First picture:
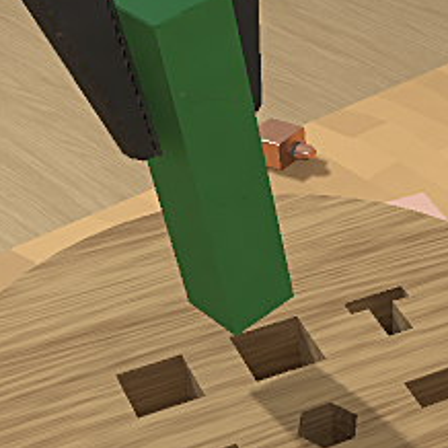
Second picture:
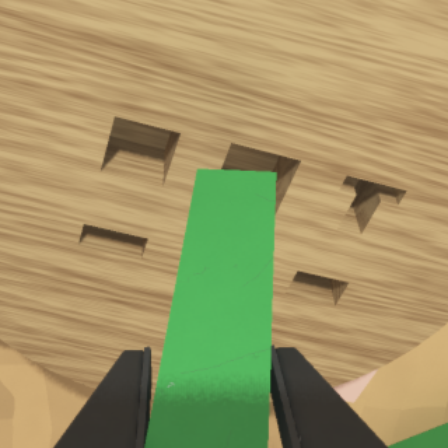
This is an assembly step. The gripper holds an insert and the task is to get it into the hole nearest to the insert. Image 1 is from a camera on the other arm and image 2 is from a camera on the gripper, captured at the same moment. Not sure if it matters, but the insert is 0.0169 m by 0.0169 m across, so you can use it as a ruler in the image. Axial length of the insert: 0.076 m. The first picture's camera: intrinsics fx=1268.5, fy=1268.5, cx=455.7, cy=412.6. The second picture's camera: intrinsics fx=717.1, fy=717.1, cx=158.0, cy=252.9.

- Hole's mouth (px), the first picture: [277, 348]
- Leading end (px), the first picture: [241, 300]
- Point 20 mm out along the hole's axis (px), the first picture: [271, 280]
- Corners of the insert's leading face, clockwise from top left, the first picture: [189, 303], [246, 265], [294, 297], [236, 337]
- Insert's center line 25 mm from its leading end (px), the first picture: [219, 213]
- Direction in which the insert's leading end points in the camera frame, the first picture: [0.06, 0.67, 0.74]
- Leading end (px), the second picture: [235, 201]
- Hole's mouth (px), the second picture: [253, 181]
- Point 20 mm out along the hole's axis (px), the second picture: [259, 233]
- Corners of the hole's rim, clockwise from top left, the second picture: [231, 142], [301, 160], [274, 216], [208, 200]
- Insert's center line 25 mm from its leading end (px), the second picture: [227, 274]
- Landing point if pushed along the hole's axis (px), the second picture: [232, 165]
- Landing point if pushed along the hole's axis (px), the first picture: [247, 348]

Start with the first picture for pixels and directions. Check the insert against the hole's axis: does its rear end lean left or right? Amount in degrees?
Left, 5.8 deg

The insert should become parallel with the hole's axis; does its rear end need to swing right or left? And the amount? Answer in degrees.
Right, 5.8 deg

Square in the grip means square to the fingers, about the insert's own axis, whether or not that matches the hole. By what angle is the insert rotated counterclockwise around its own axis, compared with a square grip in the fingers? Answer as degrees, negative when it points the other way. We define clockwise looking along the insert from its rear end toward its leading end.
-0.1

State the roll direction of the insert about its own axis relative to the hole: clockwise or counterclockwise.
Counterclockwise

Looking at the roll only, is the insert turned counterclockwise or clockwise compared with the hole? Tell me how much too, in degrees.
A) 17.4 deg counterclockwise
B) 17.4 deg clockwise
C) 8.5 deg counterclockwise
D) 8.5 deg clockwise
A

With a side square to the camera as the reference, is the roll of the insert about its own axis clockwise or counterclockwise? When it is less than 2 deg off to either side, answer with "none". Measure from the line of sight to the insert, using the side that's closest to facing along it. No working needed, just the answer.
Counterclockwise

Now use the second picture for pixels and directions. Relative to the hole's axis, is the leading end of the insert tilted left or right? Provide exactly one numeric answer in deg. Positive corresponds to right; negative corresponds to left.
5.9

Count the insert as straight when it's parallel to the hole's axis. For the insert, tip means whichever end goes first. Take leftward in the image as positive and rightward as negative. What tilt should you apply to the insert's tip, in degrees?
5.9°
